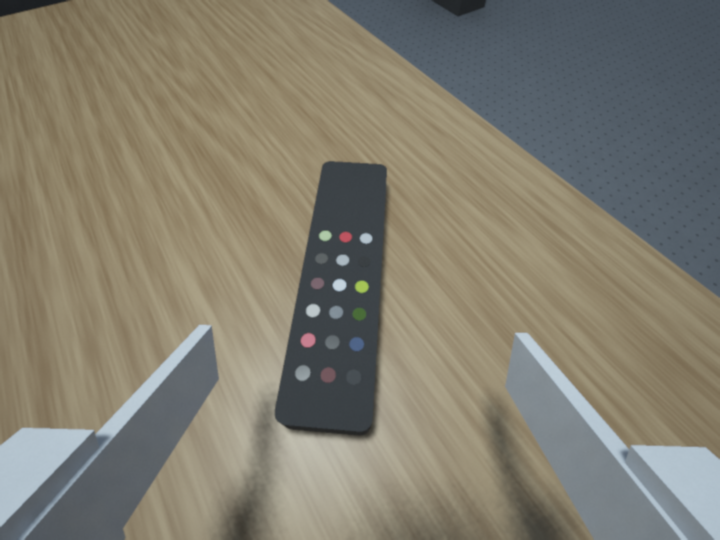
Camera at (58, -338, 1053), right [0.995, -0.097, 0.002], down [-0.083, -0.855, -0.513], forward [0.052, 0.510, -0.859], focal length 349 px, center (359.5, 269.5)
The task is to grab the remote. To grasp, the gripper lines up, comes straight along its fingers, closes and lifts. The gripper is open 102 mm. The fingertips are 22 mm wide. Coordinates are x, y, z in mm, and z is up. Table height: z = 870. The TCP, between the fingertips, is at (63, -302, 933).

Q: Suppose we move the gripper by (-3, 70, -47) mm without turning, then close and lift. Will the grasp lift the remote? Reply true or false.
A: true
